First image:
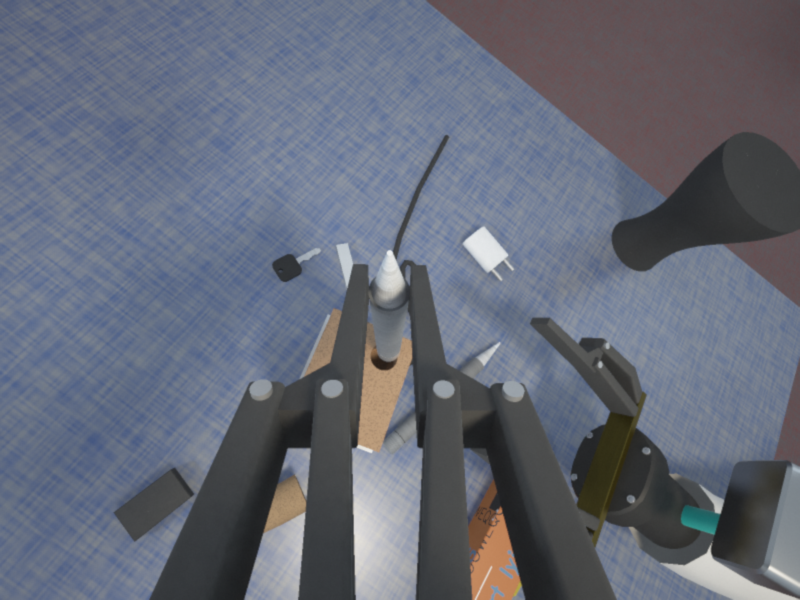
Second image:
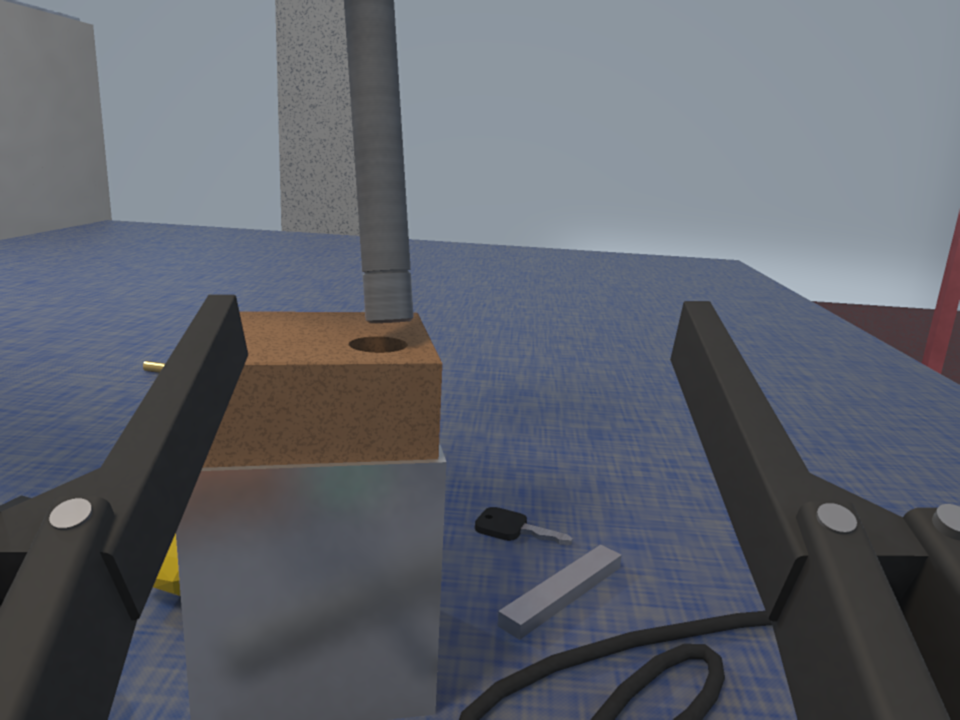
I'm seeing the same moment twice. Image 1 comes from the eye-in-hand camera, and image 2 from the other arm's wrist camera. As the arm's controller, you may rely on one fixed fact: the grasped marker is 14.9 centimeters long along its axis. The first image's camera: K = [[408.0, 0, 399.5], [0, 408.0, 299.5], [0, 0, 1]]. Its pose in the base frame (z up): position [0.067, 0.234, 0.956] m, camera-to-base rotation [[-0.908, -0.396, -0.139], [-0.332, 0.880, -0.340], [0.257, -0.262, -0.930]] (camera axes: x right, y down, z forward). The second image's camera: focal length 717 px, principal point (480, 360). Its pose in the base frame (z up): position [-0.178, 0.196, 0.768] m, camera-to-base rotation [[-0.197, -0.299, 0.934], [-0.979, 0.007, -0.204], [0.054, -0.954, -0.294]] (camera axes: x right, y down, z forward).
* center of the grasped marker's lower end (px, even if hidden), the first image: (388, 350)
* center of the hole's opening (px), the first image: (384, 356)
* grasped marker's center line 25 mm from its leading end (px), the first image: (388, 342)
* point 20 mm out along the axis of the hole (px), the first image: (391, 352)
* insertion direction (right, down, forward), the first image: [-0.26, 0.26, 0.93]
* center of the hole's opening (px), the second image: (378, 344)
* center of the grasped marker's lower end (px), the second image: (389, 322)
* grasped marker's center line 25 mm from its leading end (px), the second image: (384, 235)
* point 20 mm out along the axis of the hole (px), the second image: (379, 276)
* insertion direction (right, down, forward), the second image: [-0.05, 0.95, 0.29]
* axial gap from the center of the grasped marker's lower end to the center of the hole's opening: 6.7 mm
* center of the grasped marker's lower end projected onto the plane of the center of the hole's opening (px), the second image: (389, 344)
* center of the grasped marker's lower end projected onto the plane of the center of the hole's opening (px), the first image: (386, 351)
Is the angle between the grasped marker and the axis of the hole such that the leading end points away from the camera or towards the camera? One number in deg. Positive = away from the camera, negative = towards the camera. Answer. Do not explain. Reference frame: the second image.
-12
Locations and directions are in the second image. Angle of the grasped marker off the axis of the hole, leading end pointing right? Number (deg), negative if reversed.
5
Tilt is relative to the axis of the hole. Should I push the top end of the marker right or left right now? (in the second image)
Right
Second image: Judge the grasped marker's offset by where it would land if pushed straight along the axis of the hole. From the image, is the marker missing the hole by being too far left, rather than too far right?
No
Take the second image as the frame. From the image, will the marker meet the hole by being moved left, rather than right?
Yes
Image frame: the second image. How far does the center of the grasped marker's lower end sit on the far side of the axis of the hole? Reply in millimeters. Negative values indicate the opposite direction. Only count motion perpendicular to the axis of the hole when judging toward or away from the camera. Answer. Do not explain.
0.2
